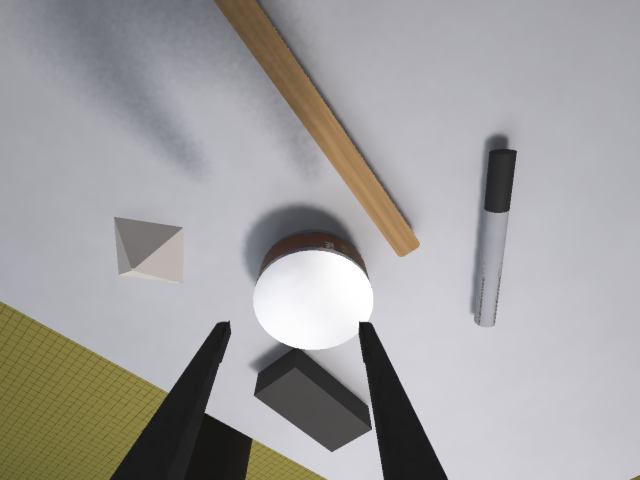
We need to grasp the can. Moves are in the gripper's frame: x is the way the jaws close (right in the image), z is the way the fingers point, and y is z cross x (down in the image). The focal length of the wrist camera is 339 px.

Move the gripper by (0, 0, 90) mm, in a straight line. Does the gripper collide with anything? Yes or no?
Yes
